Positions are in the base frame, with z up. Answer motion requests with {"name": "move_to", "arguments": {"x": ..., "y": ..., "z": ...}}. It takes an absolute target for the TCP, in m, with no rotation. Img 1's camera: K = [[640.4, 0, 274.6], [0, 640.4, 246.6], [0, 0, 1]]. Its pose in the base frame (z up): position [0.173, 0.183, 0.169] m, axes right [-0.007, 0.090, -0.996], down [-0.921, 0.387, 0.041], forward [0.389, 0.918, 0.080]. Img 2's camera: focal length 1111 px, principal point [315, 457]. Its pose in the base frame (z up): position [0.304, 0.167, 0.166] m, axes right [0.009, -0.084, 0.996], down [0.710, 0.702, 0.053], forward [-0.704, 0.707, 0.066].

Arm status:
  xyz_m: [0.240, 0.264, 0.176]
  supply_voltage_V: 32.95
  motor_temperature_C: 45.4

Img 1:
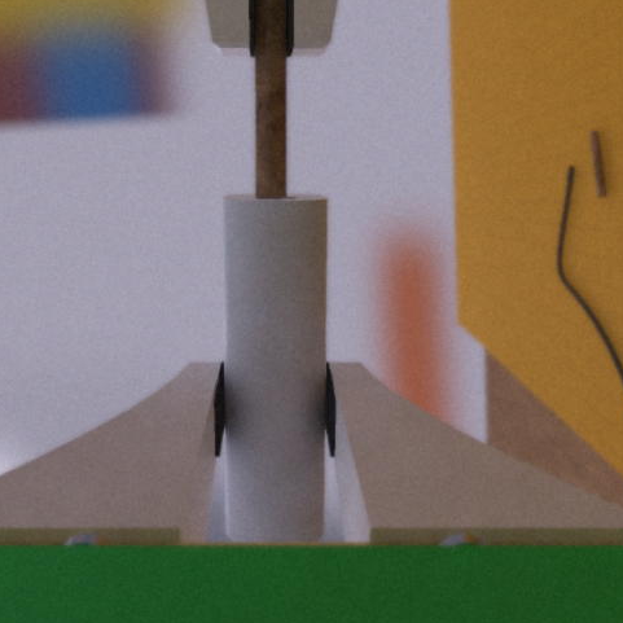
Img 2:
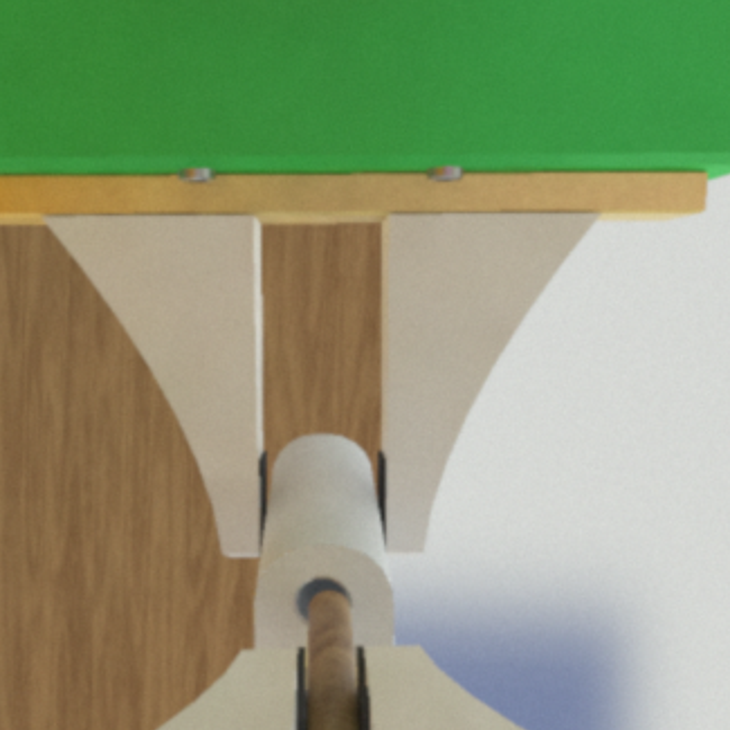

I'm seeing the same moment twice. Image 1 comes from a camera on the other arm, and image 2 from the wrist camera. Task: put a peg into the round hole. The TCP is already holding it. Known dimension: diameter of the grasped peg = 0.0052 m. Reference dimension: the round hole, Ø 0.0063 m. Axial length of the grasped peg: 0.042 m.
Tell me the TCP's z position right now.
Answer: 0.176 m
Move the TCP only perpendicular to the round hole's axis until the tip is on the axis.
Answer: {"name": "move_to", "arguments": {"x": 0.240, "y": 0.263, "z": 0.175}}
